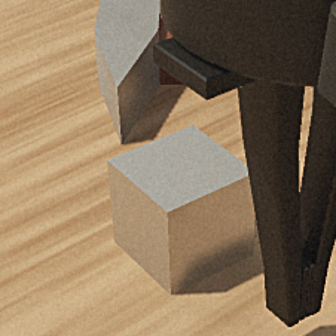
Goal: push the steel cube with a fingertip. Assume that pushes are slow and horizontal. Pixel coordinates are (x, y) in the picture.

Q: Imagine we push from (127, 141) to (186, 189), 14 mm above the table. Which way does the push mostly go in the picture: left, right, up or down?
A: right

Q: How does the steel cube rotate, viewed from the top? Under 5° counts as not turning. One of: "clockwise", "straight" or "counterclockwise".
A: clockwise
